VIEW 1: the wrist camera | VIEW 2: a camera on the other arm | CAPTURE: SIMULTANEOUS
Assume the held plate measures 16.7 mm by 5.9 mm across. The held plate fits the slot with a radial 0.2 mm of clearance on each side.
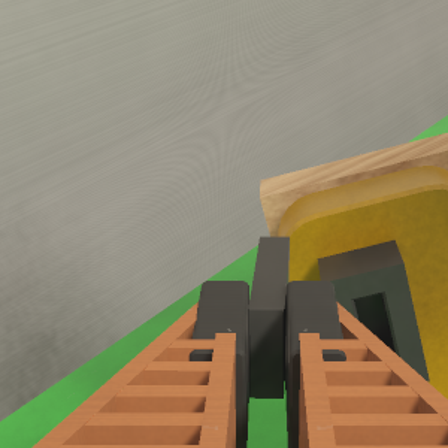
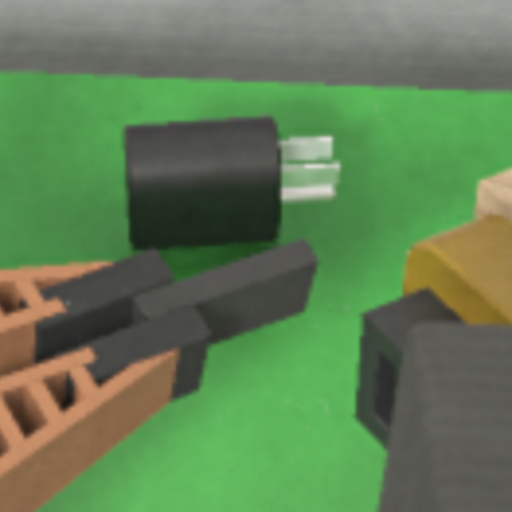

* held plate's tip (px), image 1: x=274, y=275
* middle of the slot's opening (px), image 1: x=376, y=333
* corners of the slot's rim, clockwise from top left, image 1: x=354, y=301, x=382, y=294, x=398, y=364, x=371, y=370
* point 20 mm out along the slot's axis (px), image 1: x=387, y=374
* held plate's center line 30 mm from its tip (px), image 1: x=268, y=337
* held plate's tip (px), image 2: x=305, y=275
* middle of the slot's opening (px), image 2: x=383, y=392
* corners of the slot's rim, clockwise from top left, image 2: x=377, y=351, x=395, y=369, x=389, y=431, x=371, y=413
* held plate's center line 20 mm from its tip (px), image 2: x=215, y=306
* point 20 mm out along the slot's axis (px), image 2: x=299, y=427
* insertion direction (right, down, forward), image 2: [0.88, -0.36, 0.31]
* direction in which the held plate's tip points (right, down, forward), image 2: [0.90, -0.34, 0.28]
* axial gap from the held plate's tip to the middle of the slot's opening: 8.2 mm
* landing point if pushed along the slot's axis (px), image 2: x=340, y=261
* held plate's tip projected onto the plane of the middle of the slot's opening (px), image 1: x=274, y=262
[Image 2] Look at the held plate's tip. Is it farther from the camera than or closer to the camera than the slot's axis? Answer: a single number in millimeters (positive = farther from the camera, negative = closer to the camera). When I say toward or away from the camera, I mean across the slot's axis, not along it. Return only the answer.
-3.9
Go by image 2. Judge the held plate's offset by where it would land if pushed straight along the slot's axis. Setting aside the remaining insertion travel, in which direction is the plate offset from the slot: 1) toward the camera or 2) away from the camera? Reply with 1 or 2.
1
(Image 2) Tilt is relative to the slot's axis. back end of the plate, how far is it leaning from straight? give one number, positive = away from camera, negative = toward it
+2°
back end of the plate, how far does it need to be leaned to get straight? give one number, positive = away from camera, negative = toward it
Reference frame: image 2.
-2°
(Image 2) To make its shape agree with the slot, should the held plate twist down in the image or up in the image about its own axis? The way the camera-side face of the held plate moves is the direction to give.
up
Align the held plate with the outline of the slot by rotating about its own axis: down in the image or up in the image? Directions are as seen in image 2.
up
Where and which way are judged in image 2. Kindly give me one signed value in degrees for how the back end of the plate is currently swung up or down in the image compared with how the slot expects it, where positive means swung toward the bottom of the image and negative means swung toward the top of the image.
-2°
